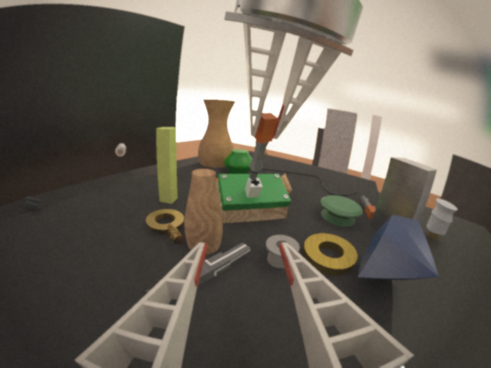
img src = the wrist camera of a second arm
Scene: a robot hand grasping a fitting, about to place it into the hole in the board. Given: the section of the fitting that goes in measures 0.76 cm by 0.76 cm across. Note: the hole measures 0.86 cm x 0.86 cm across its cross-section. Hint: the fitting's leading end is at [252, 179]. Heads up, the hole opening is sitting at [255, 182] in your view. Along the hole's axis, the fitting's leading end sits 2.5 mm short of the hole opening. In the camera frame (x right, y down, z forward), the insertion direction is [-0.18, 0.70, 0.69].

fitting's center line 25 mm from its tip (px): [257, 159]
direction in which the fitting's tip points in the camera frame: [-0.14, 0.72, 0.68]
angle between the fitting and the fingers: 3 degrees
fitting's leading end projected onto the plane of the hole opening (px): [252, 181]
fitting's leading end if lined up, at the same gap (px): [255, 180]
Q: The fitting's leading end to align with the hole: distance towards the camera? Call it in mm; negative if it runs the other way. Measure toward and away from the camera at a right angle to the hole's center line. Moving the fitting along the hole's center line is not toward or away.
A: 0.2
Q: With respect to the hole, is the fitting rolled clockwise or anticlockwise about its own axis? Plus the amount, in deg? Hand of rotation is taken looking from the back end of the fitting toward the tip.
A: Unclear from this view: somewhere between 12 degrees clockwise and 32 degrees anticlockwise. A closer look or another angle would help.
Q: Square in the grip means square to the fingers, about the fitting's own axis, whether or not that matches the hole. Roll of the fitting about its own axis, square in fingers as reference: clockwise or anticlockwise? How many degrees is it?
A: Can't tell exactly from this view: somewhere between 15 degrees clockwise and 30 degrees anticlockwise. A closer look or another angle would help.
